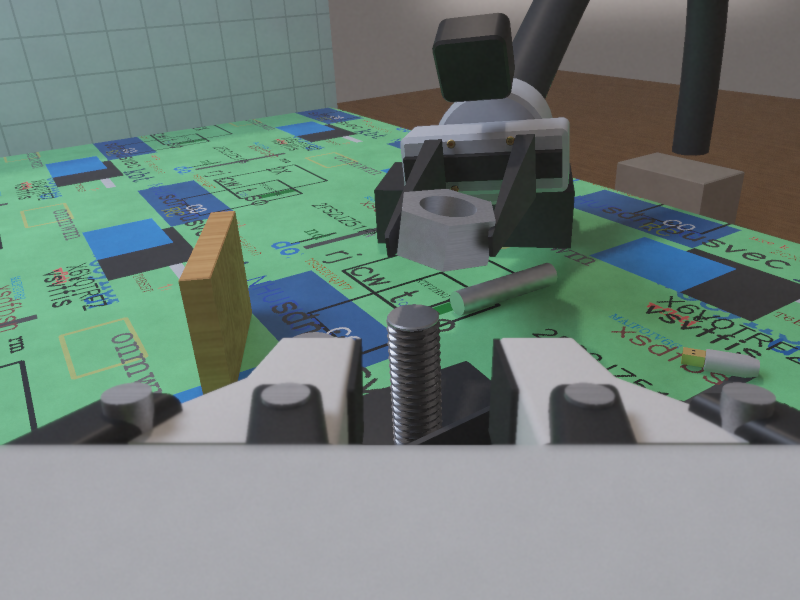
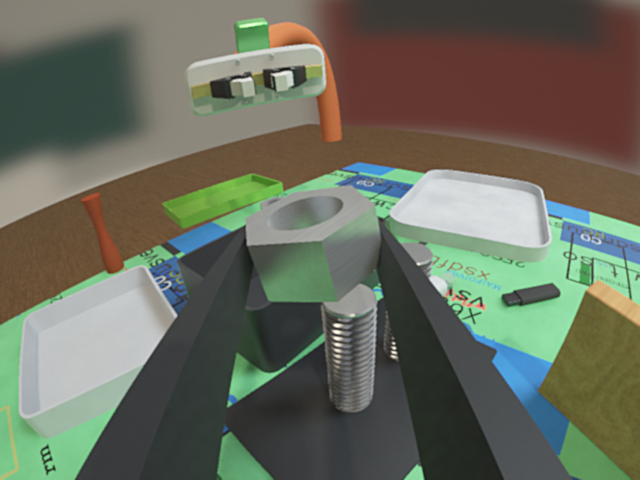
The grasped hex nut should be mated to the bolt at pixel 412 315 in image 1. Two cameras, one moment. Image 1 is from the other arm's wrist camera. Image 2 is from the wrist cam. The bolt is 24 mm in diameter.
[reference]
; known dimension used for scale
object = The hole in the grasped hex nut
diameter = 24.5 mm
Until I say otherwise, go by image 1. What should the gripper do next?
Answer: Swing the grasped hex nut's rear end 9 degrees left and 2 degrees farther from the camera, pivoting on its bottom. Move the grasped hex nut 13.5 mm left and 11.6 mm closer to the camera. Then guide it straight on.
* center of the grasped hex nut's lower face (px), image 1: [441, 249]
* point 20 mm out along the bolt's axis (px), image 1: [411, 274]
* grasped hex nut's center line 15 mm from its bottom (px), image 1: [446, 218]
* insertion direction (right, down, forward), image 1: [0.05, 0.89, 0.45]
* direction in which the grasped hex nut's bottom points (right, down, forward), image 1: [-0.10, 0.87, 0.48]
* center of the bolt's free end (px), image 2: [348, 297]
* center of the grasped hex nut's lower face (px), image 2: [319, 265]
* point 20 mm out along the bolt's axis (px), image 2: [347, 256]
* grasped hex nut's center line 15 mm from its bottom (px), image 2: [309, 226]
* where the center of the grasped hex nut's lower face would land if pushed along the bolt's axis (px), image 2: [325, 322]
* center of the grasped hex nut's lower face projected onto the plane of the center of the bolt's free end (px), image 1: [442, 302]

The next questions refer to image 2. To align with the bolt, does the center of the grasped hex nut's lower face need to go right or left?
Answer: right

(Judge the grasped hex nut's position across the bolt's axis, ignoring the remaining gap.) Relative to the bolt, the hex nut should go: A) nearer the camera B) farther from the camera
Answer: B

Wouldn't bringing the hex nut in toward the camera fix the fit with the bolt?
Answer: No
